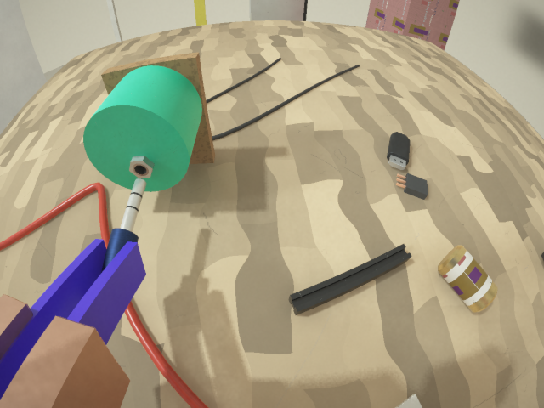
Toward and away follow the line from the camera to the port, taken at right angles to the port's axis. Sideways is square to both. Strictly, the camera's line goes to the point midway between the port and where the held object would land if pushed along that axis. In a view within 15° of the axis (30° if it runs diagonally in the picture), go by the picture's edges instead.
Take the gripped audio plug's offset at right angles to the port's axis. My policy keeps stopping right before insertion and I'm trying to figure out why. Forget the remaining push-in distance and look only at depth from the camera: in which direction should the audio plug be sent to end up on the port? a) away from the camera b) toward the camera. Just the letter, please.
a
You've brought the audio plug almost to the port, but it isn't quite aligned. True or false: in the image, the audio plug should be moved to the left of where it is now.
True
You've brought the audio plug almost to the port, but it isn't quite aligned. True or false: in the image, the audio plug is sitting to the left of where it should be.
False
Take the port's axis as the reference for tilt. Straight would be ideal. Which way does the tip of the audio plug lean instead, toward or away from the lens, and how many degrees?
Toward the lens, 6°
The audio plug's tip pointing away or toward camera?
toward
